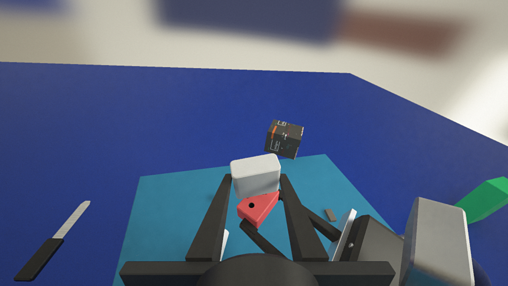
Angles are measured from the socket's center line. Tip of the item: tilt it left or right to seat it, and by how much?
Left by 2°
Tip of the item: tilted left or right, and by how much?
Right by 2°
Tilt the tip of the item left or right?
Left
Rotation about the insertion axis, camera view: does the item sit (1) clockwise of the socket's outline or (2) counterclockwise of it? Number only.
1
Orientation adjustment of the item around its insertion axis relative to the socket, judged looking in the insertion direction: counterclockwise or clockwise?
counterclockwise
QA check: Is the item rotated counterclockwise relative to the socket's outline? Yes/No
No
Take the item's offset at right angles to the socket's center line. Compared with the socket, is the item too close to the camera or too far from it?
Too far
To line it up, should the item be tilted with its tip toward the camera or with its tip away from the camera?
Tilt it 3° with its tip toward the camera.
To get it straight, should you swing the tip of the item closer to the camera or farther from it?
closer
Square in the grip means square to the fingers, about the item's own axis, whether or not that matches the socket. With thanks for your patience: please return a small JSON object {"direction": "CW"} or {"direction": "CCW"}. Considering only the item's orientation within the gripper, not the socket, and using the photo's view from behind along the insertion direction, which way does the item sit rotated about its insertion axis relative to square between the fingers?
{"direction": "CCW"}
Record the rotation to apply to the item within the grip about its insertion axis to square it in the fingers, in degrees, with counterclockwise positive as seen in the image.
-12°
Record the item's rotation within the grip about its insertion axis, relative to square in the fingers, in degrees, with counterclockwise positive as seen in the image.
+12°
